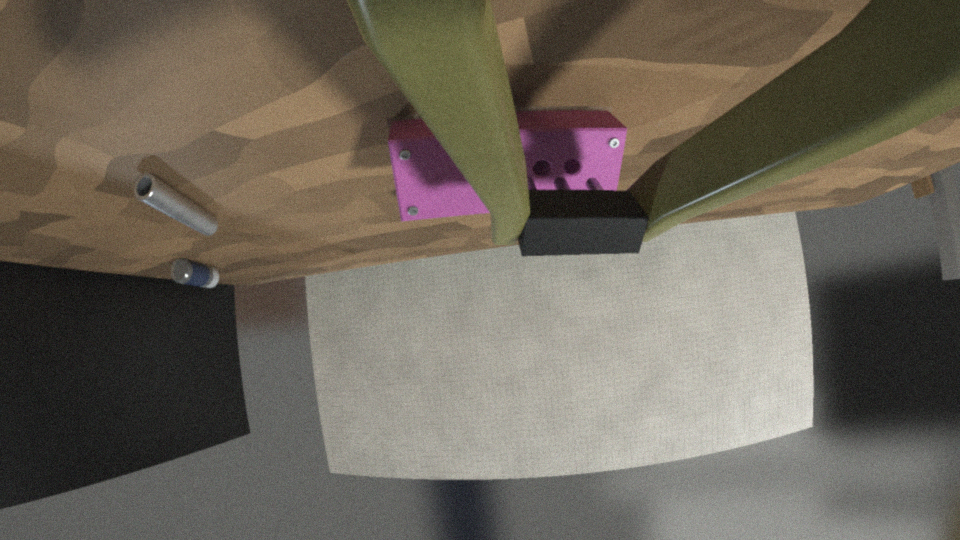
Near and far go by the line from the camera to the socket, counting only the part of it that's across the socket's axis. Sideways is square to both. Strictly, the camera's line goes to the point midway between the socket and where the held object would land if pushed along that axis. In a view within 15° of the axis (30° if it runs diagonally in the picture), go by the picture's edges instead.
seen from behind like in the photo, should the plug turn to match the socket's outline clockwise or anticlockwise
anticlockwise
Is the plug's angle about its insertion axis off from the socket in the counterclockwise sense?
No.
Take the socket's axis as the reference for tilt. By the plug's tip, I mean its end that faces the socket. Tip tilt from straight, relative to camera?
4° away from the camera.
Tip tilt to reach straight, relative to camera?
4° toward the camera.
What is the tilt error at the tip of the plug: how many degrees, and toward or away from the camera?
4° away from the camera
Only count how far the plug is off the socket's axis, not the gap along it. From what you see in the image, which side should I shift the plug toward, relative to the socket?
The left
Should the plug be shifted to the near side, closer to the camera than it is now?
Yes
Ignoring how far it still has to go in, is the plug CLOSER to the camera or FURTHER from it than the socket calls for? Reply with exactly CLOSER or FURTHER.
FURTHER
